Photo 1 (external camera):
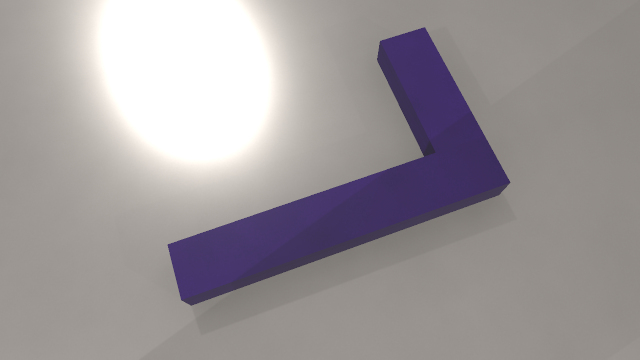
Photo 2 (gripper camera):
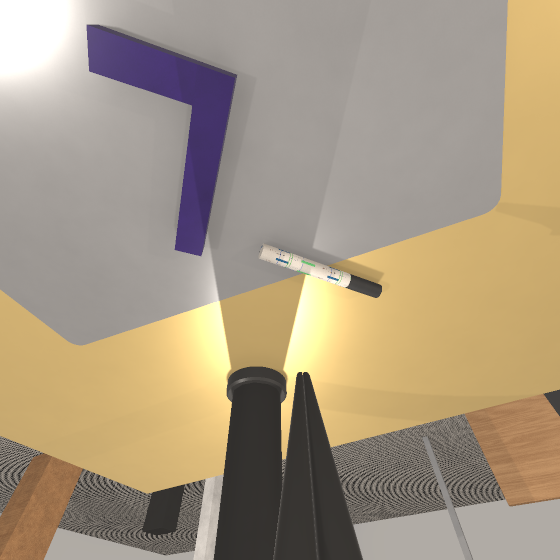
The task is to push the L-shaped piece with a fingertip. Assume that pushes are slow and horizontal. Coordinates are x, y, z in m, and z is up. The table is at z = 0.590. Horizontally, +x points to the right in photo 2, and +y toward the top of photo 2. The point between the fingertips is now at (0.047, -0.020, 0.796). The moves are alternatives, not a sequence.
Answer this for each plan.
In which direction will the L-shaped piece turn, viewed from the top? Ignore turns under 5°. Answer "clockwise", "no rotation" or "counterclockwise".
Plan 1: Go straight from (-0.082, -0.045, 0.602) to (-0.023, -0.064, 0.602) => counterclockwise
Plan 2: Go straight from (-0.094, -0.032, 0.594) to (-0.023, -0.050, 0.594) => counterclockwise
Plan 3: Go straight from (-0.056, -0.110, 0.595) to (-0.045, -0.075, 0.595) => no rotation
